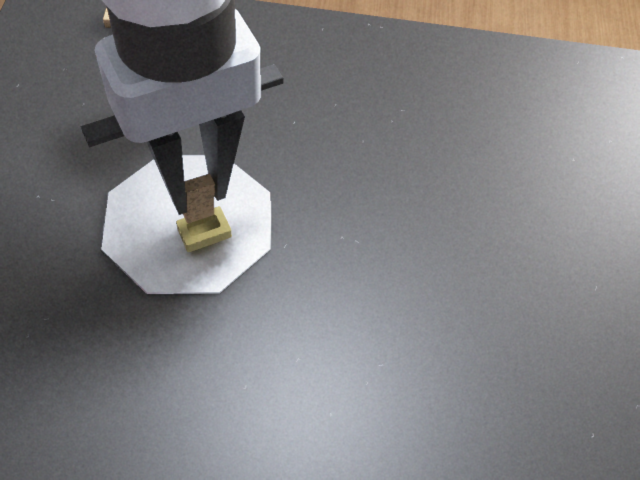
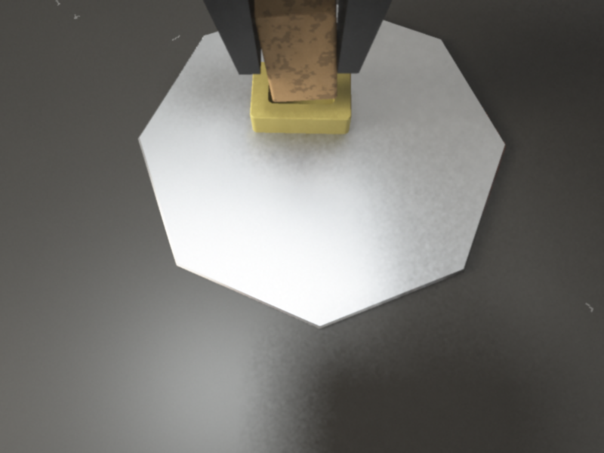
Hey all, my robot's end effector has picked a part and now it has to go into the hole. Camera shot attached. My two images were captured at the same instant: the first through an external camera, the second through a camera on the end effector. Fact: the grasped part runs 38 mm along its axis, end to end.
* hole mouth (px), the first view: (203, 225)
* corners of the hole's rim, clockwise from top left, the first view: (185, 224), (215, 213), (221, 226), (191, 237)
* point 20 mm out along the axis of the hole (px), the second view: (301, 51)
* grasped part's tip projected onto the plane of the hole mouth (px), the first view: (199, 220)
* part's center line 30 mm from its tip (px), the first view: (198, 189)
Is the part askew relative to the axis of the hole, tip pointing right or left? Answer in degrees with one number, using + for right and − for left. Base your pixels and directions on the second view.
+4
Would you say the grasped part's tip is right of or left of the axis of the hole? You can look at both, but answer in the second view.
right
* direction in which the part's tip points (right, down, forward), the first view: [-0.12, 0.55, 0.83]
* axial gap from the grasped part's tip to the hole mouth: 8.3 mm
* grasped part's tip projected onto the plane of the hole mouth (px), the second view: (304, 102)
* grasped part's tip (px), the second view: (304, 88)
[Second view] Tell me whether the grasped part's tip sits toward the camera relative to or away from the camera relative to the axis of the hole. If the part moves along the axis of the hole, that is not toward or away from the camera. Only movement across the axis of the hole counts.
toward
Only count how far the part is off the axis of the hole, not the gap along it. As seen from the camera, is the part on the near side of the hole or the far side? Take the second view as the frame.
near
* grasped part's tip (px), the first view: (198, 214)
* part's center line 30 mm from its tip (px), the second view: (297, 22)
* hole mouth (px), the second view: (301, 89)
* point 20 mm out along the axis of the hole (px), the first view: (201, 210)
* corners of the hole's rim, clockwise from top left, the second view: (269, 74), (334, 75), (334, 104), (267, 103)
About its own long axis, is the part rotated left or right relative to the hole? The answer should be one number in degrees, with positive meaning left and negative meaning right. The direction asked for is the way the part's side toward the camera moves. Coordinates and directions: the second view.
-2
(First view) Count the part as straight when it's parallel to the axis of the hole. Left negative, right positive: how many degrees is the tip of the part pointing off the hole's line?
-4°
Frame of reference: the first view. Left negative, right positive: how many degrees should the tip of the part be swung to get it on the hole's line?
4°
